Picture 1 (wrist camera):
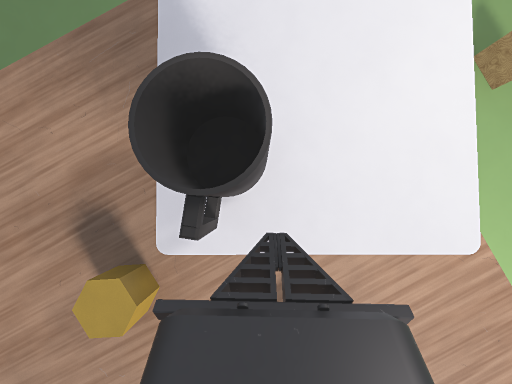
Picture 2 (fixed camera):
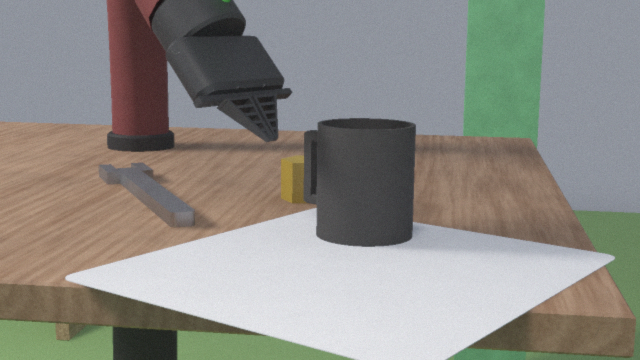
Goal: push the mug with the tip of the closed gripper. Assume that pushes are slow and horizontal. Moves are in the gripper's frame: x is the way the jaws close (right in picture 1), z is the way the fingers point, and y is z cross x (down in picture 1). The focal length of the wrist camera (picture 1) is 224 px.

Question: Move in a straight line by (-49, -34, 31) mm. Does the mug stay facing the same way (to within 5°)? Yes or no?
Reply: No
